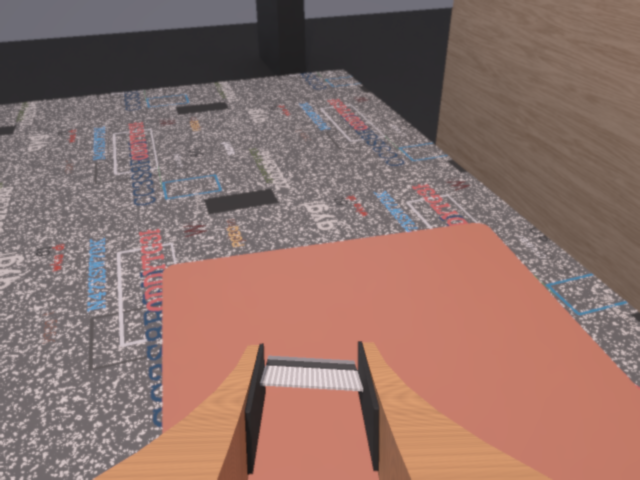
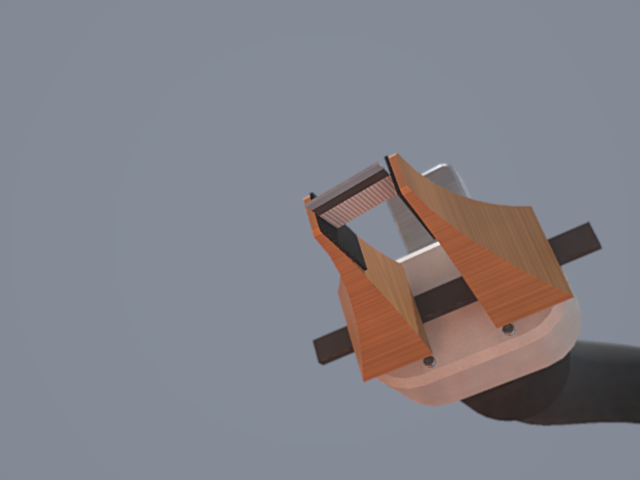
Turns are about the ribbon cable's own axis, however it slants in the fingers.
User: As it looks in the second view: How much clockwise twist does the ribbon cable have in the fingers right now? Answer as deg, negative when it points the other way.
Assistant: -5
